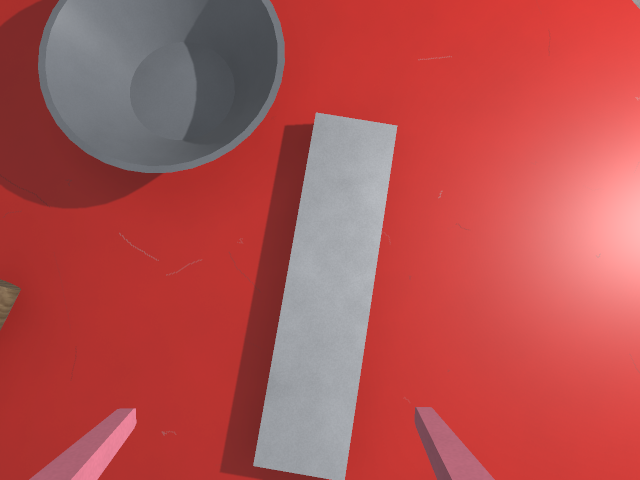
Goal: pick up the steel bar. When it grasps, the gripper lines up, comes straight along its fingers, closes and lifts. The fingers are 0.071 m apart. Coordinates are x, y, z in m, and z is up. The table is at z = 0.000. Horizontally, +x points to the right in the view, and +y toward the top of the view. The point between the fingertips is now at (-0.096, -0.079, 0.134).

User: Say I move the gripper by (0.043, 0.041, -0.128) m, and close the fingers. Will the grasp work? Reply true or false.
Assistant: false

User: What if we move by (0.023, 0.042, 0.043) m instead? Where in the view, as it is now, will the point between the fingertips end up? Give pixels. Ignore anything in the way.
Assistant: (387, 219)

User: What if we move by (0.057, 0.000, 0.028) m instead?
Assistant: (550, 441)

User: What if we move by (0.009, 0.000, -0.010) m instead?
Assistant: (312, 408)

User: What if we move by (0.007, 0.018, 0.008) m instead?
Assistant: (302, 346)

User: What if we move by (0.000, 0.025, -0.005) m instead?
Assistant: (278, 317)

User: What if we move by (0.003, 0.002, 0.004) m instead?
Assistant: (287, 408)

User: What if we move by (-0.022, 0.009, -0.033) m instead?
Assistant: (217, 368)
